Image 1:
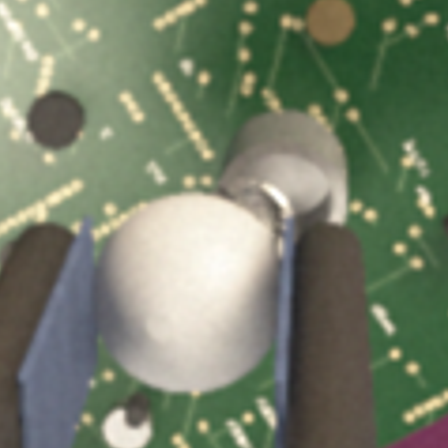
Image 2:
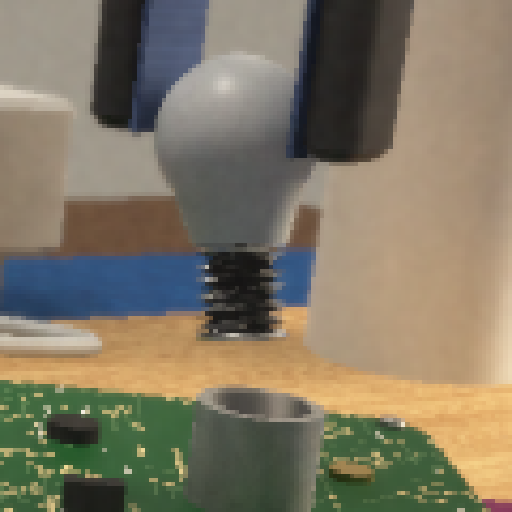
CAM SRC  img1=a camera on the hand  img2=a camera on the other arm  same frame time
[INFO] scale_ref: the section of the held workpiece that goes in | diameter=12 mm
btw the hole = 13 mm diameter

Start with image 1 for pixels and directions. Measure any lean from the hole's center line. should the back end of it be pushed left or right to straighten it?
right

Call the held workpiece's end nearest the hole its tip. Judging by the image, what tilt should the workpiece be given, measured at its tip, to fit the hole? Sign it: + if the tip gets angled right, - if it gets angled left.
-12°

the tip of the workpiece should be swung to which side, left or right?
left

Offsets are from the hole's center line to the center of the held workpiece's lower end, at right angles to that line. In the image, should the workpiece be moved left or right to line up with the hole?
Right

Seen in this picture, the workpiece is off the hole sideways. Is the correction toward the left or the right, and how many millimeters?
Toward the right, 3.8 mm

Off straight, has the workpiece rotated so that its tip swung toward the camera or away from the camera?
Away from the camera

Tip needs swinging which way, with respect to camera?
Toward the camera.
